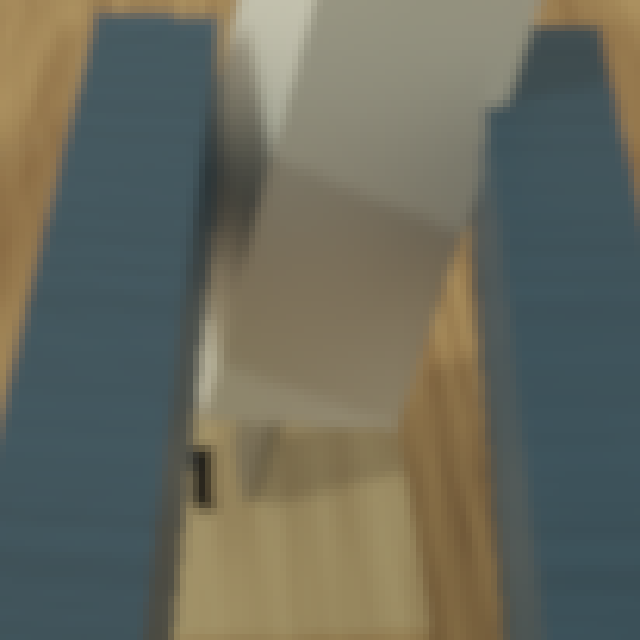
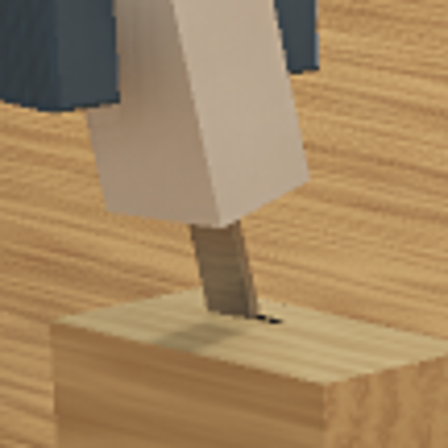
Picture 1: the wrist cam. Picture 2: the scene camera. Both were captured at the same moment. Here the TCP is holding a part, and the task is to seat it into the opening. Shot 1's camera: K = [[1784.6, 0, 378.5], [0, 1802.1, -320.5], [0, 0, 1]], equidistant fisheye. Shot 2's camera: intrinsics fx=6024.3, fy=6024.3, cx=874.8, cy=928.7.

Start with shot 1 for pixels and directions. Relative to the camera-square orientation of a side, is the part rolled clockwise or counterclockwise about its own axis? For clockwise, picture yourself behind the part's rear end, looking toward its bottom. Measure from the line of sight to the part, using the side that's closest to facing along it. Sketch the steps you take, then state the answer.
Across its bottom, its midline runs from (236, 469) to (254, 470)
Square to the camera, that would run from (236, 467) to (254, 472)
So it's rolled about 19° counterclockwise
=> Counterclockwise
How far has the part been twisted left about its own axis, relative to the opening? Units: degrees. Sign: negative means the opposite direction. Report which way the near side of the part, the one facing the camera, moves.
-6
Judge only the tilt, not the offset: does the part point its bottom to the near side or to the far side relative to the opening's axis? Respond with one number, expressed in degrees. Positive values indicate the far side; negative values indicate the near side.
-1
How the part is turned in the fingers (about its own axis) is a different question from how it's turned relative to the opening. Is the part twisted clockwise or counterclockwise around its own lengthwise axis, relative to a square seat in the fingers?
Counterclockwise
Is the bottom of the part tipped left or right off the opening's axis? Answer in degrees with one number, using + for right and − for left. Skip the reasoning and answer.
-12
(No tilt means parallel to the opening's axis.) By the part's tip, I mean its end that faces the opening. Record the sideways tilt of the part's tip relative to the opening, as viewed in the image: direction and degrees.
Left, 12°
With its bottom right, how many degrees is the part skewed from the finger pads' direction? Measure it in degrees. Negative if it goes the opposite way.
-12
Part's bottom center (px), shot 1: (245, 470)
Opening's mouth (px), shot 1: (204, 477)
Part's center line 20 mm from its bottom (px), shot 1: (300, 281)
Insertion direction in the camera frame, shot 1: [-0.04, 0.93, 0.35]
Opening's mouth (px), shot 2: (258, 317)
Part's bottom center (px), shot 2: (234, 313)
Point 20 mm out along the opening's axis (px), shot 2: (250, 137)
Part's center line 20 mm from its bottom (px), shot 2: (197, 143)
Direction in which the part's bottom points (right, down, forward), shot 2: [0.15, 0.88, 0.46]
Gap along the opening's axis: 1.0 mm
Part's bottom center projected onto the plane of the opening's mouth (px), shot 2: (234, 322)
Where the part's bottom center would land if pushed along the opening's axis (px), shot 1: (245, 478)
